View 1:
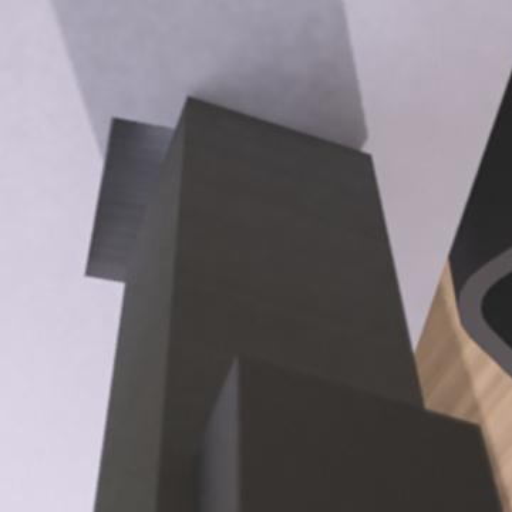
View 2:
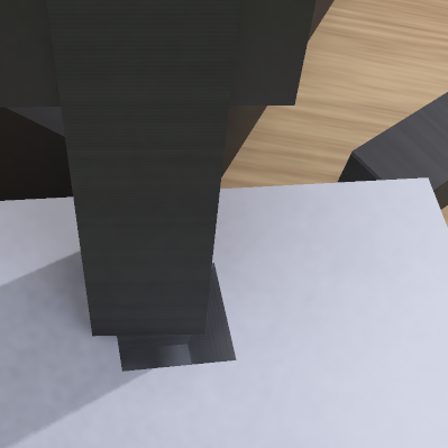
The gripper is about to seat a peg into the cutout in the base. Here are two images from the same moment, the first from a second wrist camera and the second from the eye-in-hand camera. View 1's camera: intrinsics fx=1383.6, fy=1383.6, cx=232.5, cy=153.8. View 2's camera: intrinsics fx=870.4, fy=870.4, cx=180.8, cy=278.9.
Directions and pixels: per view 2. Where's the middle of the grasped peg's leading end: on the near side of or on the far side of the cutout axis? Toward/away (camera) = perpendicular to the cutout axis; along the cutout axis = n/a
Far side

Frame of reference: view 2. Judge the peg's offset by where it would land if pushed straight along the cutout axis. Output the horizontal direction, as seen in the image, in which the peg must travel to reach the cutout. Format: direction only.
right

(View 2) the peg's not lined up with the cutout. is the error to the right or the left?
to the left

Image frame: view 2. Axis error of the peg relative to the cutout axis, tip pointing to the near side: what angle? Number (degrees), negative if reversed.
-2

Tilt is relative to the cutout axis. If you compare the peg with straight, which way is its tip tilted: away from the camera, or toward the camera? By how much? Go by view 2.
Away from the camera, 2 degrees

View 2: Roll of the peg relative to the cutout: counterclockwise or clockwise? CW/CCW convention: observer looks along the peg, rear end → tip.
Clockwise

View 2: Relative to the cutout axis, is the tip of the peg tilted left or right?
Right

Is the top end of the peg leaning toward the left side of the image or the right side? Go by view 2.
Left side
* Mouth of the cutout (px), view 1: [193, 216]
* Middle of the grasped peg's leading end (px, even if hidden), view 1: [247, 204]
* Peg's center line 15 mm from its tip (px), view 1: [249, 278]
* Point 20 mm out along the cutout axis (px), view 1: [183, 337]
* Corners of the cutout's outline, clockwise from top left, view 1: [111, 116], [310, 152], [269, 307], [84, 276]
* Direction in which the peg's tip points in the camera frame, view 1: [0.00, -0.43, 0.90]
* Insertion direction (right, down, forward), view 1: [0.03, -0.53, 0.85]
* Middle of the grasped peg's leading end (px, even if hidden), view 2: [147, 288]
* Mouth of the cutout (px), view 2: [170, 314]
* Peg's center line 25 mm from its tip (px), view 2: [146, 209]
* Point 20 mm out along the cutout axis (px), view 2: [186, 255]
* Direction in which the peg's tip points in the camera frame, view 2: [-0.03, 0.51, 0.86]
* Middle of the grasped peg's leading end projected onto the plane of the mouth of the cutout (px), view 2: [147, 291]
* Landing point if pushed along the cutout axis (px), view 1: [247, 197]

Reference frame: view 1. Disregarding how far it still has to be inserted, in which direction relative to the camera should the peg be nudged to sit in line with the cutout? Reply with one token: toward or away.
away
